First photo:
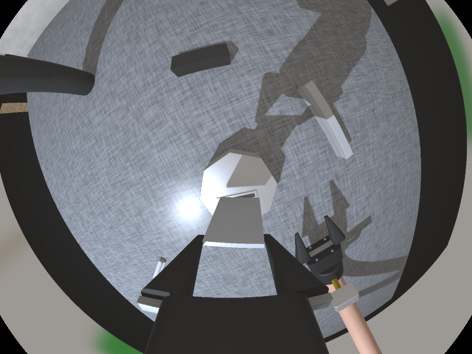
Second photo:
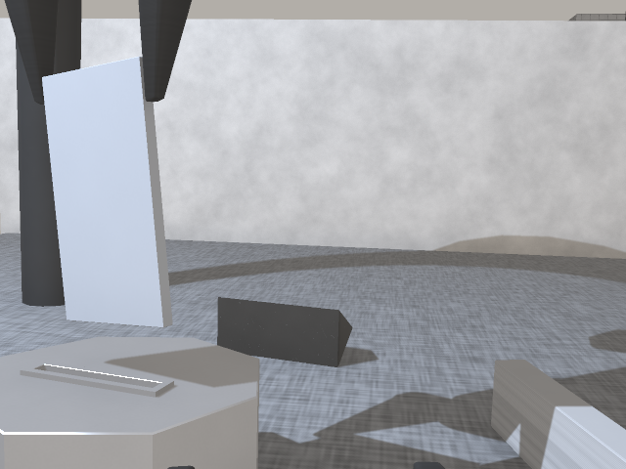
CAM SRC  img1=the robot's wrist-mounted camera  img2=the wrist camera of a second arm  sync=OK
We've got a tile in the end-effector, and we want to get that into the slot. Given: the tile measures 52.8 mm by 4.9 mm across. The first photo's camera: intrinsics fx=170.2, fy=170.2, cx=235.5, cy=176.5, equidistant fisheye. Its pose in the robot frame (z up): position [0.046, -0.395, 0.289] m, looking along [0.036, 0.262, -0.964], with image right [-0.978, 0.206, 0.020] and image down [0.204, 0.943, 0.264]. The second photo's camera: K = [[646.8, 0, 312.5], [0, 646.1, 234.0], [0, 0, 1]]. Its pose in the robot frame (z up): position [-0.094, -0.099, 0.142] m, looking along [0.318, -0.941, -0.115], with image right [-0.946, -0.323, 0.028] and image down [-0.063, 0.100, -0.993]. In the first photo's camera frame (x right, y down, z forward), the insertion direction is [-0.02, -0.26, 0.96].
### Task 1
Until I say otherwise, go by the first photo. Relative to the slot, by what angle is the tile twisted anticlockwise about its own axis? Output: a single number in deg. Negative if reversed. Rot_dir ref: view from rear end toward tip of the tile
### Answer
-12
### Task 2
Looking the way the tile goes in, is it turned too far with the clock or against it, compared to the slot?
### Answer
With it
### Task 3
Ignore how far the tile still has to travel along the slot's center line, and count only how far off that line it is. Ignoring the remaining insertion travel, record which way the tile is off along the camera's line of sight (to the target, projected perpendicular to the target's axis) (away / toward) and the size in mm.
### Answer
Toward, 7 mm
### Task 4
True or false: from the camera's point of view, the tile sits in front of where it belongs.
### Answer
True
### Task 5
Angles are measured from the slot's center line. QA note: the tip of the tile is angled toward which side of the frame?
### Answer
Right
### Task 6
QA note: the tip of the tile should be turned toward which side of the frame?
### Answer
Left
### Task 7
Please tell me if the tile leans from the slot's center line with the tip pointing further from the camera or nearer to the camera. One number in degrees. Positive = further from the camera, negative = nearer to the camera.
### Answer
-1
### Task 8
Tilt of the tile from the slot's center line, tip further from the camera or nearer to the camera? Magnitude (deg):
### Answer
1° nearer
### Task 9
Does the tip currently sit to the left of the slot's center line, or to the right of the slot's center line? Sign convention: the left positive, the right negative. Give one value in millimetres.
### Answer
-4
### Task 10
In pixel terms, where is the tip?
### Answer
(239, 199)
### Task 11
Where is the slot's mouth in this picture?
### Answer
(236, 198)
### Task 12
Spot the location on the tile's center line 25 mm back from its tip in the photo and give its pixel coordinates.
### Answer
(238, 207)
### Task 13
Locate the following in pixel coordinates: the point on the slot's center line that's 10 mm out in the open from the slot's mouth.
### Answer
(237, 201)
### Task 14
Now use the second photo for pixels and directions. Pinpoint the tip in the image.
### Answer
(117, 322)
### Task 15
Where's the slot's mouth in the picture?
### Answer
(95, 375)
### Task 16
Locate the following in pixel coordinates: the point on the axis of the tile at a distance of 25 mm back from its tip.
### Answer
(111, 258)
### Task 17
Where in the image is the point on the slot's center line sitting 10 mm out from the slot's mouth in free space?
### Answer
(95, 350)
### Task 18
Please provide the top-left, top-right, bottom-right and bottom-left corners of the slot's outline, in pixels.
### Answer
(33, 368), (44, 364), (161, 382), (152, 387)
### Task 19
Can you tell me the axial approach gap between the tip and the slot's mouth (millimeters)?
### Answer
20
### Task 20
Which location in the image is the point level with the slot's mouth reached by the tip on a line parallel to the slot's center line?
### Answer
(117, 371)
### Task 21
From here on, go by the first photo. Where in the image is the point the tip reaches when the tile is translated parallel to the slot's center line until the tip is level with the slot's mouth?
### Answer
(239, 193)
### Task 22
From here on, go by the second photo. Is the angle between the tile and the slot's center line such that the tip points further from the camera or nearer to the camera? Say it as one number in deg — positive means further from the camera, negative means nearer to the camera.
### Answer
-3
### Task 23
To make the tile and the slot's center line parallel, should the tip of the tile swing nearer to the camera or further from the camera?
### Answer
Further
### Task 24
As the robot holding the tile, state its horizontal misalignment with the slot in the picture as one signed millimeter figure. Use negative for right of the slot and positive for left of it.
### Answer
-8 mm
